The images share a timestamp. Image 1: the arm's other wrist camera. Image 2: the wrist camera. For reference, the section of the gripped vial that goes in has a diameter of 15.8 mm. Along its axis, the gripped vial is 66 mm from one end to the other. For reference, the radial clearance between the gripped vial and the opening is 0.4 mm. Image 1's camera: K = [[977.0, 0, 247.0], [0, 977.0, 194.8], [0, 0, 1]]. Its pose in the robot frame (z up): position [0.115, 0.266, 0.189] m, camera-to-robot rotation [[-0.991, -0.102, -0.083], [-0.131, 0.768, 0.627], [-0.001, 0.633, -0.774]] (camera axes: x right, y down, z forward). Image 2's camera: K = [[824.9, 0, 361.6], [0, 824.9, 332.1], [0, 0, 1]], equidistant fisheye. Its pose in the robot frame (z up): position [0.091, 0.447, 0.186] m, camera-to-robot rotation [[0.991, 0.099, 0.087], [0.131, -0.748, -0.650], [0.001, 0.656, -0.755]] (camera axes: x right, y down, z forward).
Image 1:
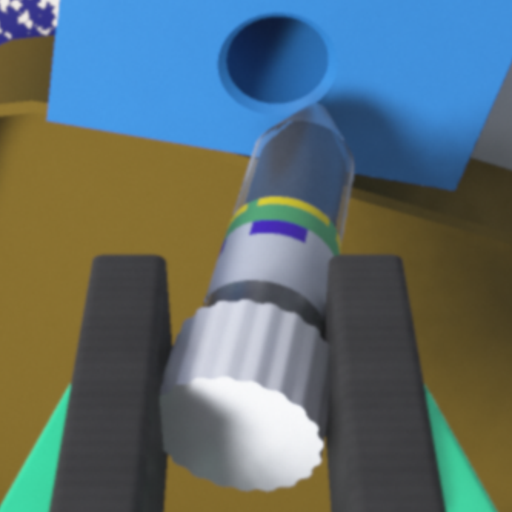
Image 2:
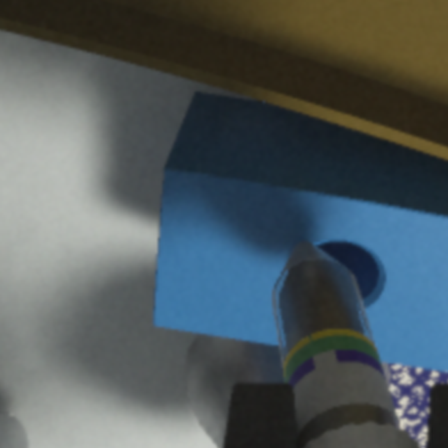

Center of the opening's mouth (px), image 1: (277, 65)
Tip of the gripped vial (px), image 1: (315, 113)
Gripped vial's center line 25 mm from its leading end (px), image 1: (292, 207)
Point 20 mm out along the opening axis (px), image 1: (280, 139)
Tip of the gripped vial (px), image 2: (304, 249)
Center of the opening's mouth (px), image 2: (338, 278)
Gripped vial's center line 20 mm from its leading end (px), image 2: (319, 315)
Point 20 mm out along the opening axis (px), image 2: (335, 345)
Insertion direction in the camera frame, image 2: [0.00, -0.66, 0.75]
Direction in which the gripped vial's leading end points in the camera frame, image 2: [-0.19, -0.65, 0.73]
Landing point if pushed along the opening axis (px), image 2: (304, 245)
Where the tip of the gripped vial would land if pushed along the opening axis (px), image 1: (315, 108)

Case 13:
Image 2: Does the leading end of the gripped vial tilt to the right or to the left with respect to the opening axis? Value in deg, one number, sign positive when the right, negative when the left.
-11

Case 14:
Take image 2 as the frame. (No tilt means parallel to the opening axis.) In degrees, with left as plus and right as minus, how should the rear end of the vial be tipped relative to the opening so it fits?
+11°

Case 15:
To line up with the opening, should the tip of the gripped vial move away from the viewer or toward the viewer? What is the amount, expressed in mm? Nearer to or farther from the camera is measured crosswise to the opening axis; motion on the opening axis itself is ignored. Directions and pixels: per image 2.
7.6 mm away

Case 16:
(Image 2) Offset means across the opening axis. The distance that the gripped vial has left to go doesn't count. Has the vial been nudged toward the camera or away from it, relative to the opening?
Toward it

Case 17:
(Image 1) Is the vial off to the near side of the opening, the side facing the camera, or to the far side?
far

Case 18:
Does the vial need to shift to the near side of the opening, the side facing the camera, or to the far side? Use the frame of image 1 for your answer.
near

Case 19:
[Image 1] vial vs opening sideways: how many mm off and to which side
5.6 mm, right

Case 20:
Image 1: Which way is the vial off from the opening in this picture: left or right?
right

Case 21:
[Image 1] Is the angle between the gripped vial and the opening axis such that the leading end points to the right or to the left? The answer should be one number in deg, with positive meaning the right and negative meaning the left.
+11
